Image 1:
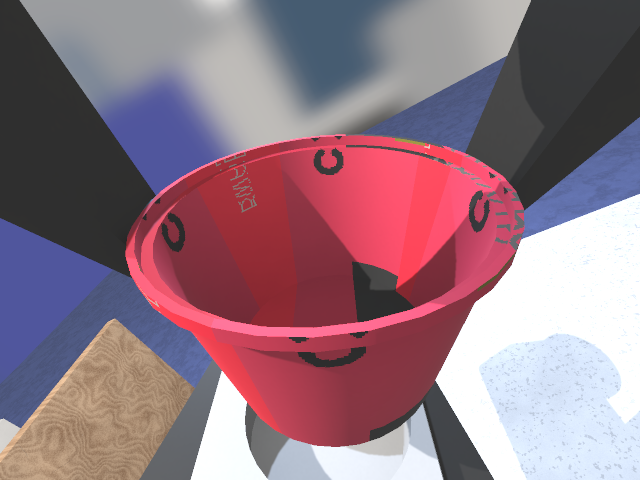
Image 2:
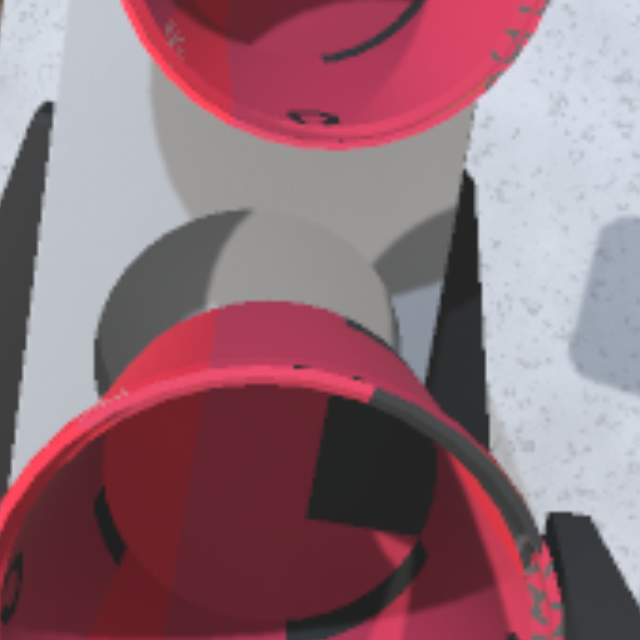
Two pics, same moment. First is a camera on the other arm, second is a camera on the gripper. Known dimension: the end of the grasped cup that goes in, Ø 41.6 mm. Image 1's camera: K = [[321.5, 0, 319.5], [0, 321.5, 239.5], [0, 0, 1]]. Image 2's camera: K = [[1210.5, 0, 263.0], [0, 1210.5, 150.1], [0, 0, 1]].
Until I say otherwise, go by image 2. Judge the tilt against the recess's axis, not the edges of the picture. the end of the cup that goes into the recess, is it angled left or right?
right
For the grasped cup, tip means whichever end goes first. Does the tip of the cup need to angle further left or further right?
Further left
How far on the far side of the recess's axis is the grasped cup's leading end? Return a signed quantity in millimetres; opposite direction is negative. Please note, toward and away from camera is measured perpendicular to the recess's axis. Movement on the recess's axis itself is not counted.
+2.4
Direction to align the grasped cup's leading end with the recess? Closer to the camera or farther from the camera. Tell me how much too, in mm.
2.4 mm closer
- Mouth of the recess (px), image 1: [327, 405]
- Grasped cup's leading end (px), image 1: [334, 340]
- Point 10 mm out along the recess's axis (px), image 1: [328, 383]
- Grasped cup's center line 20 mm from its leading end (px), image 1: [326, 268]
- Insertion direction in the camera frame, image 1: [-0.01, 0.83, 0.55]
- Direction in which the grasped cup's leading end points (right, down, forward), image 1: [0.09, 0.82, 0.57]
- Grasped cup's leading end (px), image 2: [269, 466]
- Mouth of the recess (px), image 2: [248, 359]
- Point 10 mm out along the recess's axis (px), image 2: [254, 386]
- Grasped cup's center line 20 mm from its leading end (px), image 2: [266, 556]
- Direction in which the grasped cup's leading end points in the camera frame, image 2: [0.02, -0.20, 0.98]
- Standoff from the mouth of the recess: 29.4 mm
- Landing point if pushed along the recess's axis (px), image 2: [251, 374]
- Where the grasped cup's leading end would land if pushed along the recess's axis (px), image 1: [330, 413]
